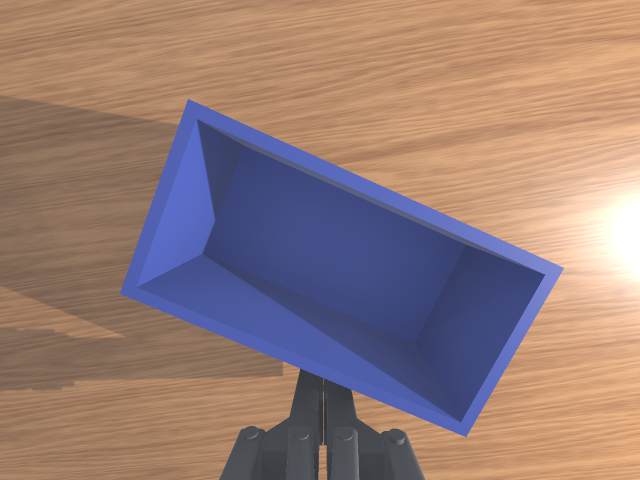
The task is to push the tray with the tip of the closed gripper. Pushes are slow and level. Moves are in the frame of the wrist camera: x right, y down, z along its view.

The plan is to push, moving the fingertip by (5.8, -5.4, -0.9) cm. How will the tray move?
It slides, and turns counterclockwise by about 45° (seen from above).
